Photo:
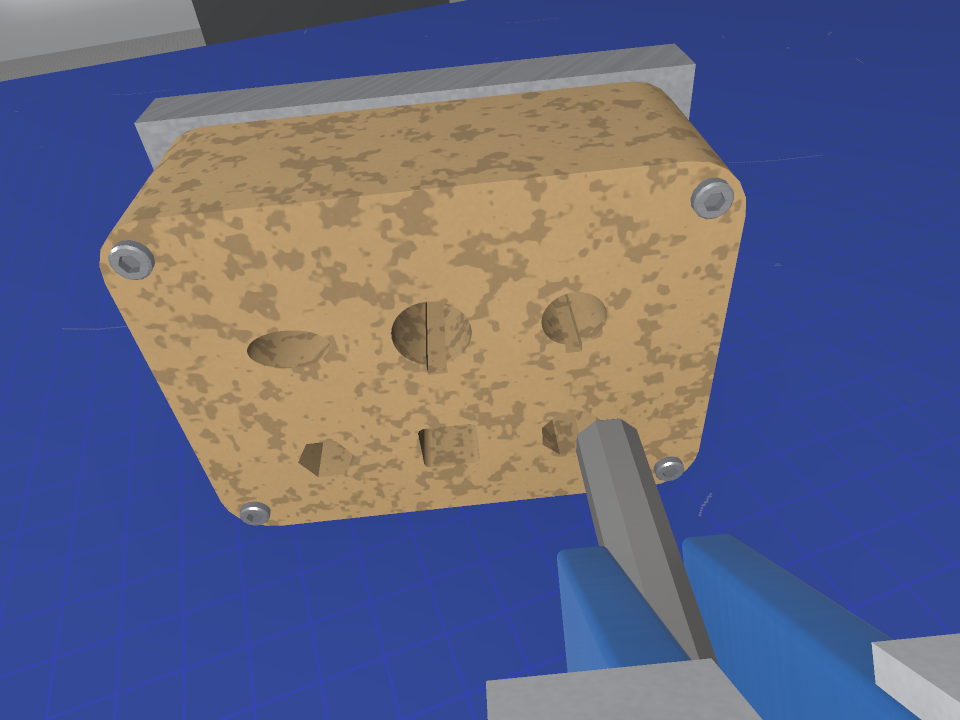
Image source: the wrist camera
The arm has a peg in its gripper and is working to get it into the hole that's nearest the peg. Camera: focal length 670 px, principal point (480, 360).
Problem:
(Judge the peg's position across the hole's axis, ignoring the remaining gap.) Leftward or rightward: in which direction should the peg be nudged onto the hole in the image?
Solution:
Leftward
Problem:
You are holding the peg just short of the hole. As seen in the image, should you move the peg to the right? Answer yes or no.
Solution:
No
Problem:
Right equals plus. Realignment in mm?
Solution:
-5 mm
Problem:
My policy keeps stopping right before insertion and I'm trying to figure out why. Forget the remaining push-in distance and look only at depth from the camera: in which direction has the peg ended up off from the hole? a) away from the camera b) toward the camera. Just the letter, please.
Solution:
a
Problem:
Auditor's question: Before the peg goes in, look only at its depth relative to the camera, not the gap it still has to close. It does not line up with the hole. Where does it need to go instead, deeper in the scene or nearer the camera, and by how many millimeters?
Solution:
Nearer the camera, 2 mm
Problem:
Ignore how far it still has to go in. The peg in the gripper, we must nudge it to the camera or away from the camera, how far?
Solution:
To the camera, 2 mm.
